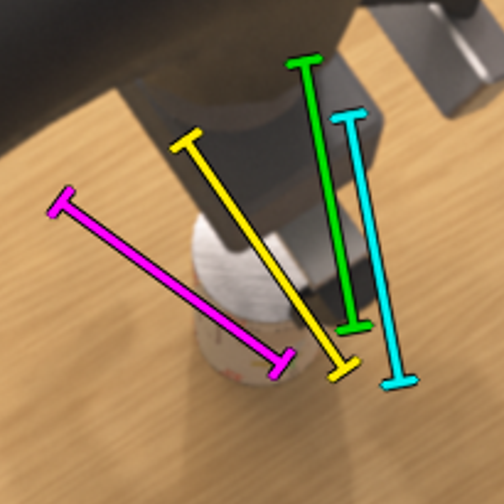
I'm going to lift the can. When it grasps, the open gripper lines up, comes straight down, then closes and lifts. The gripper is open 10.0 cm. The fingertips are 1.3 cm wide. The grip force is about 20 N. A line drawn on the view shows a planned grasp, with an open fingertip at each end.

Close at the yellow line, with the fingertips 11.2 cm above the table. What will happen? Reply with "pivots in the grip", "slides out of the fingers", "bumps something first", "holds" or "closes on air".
holds
